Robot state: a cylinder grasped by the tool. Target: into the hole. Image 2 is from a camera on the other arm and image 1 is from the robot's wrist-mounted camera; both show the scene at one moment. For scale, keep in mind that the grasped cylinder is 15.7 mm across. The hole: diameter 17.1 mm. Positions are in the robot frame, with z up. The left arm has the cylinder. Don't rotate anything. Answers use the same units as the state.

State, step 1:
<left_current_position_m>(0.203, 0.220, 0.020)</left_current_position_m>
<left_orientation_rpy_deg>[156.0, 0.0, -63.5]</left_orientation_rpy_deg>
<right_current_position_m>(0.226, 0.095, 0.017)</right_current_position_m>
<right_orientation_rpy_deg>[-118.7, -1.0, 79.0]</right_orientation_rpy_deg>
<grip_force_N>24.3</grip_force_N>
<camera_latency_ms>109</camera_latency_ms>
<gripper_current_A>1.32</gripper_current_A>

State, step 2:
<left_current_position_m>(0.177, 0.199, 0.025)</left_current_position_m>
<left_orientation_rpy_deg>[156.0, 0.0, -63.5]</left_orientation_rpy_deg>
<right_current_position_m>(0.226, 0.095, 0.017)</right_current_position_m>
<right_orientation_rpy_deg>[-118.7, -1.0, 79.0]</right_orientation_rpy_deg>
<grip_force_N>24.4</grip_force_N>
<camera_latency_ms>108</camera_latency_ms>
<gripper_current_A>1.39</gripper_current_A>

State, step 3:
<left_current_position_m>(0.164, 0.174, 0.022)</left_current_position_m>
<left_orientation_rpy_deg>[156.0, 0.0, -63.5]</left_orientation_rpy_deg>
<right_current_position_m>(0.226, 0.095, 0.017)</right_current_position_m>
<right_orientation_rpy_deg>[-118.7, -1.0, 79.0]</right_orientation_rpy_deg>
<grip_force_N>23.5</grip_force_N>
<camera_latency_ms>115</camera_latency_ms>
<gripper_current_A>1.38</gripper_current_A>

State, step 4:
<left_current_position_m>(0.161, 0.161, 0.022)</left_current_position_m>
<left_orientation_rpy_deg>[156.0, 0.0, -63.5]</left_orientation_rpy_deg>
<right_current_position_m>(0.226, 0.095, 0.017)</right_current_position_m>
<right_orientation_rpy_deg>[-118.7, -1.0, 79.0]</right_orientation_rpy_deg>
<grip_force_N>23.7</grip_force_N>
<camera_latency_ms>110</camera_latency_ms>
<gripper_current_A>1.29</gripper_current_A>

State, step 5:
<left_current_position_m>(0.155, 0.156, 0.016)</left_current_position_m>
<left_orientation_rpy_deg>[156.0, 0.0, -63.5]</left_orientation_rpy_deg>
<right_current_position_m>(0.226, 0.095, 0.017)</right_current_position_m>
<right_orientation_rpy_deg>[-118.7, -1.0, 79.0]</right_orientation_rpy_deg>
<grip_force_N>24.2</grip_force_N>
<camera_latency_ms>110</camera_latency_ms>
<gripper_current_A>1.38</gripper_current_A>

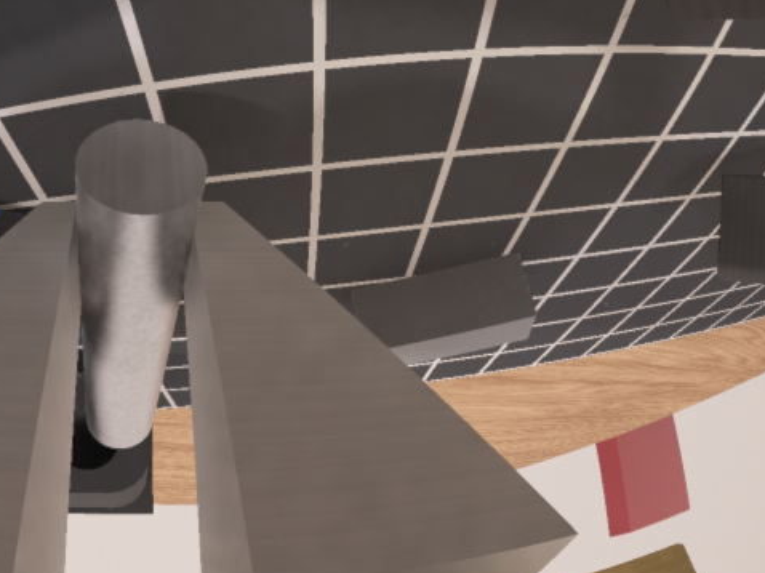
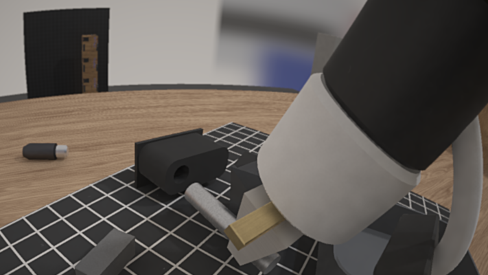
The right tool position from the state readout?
(0.226, 0.095, 0.017)
